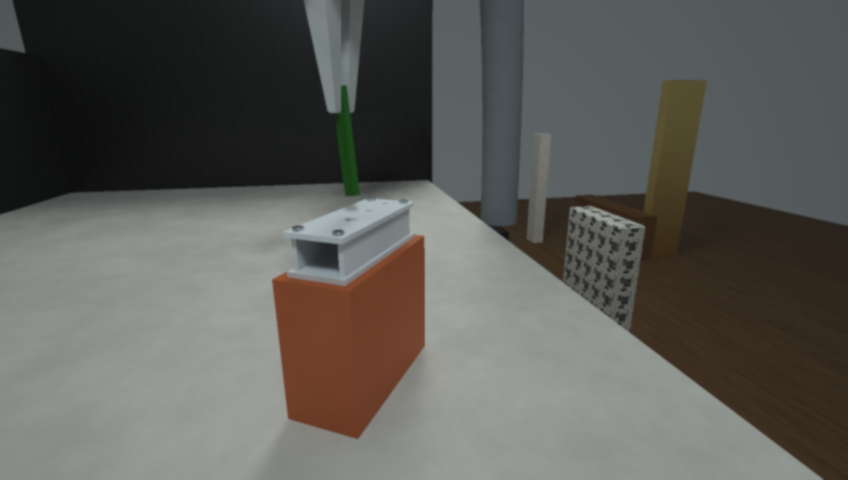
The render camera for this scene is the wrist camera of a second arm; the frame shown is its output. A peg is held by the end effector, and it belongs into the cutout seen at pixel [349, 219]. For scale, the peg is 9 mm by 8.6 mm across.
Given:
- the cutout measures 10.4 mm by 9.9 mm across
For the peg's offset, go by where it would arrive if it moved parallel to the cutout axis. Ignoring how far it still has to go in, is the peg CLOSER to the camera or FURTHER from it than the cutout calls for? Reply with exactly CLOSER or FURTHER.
FURTHER
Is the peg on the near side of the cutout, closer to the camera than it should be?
No
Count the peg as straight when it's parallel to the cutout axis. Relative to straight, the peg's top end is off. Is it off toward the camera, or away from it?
away
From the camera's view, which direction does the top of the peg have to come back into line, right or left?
Right
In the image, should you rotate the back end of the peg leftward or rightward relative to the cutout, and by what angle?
Rightward, 4.0°
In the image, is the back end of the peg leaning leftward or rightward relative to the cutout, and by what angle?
Leftward, 4.0°
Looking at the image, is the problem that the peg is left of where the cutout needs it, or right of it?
It's right of it.
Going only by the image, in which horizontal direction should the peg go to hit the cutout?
Leftward
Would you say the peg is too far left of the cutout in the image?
No
